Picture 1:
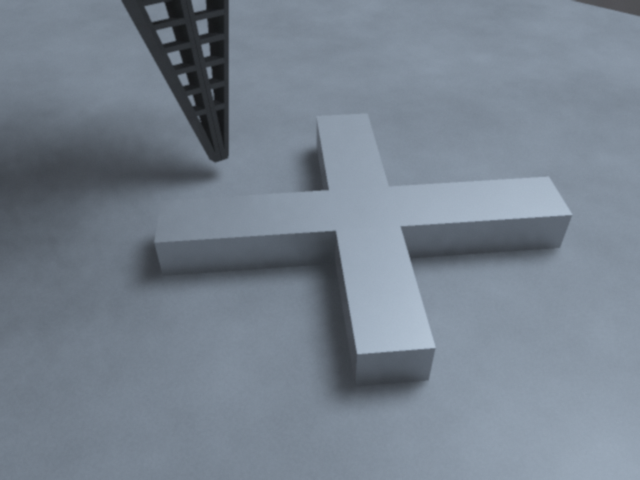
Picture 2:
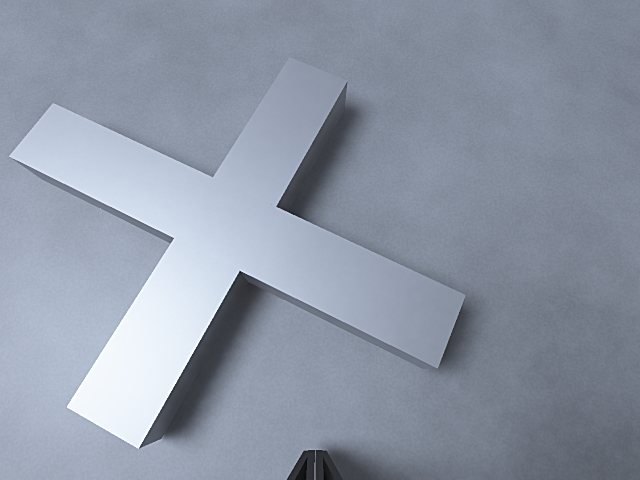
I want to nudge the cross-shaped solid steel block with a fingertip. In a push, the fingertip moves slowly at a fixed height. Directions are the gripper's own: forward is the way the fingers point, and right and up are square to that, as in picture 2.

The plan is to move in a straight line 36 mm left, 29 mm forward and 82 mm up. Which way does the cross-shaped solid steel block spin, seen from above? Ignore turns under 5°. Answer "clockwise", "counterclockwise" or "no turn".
no turn
